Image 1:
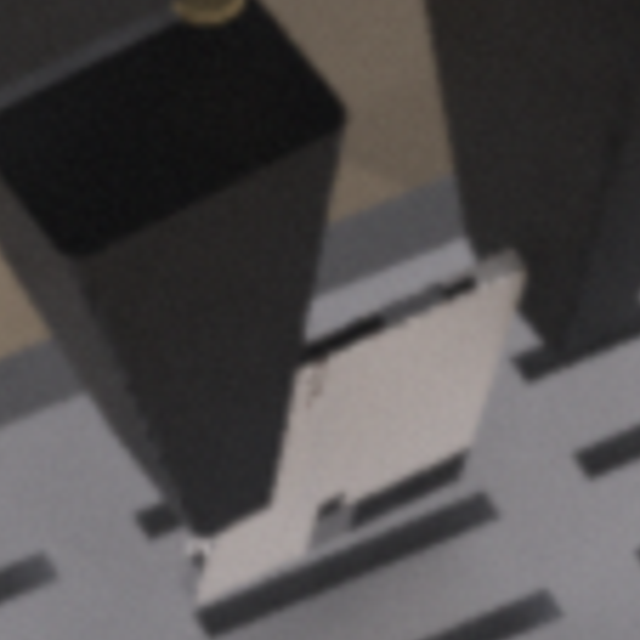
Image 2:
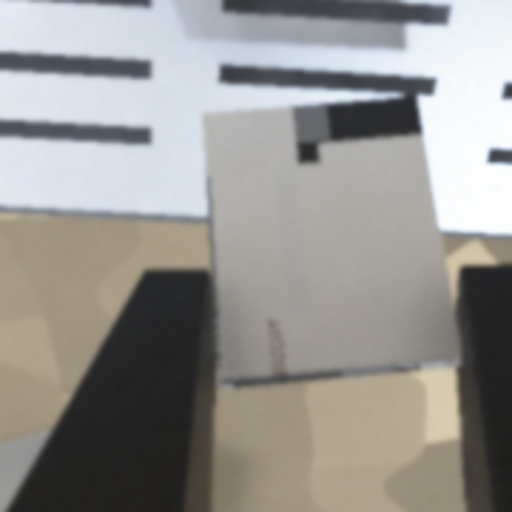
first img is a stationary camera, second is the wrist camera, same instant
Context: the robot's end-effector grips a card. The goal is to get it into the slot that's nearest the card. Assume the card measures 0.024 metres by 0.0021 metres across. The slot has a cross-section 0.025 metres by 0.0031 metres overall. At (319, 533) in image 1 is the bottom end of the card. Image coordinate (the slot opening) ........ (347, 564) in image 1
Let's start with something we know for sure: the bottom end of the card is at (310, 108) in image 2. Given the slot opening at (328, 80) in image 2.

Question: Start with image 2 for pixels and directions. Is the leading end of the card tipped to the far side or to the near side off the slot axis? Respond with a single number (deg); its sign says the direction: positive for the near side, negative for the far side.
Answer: +12
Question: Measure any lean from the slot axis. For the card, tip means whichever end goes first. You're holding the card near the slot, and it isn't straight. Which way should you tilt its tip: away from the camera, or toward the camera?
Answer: away
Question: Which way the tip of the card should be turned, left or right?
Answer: It should be turned to the right.
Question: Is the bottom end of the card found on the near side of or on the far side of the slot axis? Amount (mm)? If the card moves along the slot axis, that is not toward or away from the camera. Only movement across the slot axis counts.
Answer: near side, 0.4 mm
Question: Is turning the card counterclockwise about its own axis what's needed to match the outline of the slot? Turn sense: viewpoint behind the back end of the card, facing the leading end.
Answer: no
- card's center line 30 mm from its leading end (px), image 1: (379, 333)
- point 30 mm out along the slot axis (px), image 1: (333, 322)
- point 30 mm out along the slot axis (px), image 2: (331, 285)
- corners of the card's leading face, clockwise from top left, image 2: (201, 111), (417, 93), (416, 104), (203, 122)
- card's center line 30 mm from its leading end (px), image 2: (338, 355)
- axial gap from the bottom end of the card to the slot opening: 5.0 mm
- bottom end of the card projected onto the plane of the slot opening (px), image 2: (310, 78)
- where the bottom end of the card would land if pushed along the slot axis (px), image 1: (322, 572)
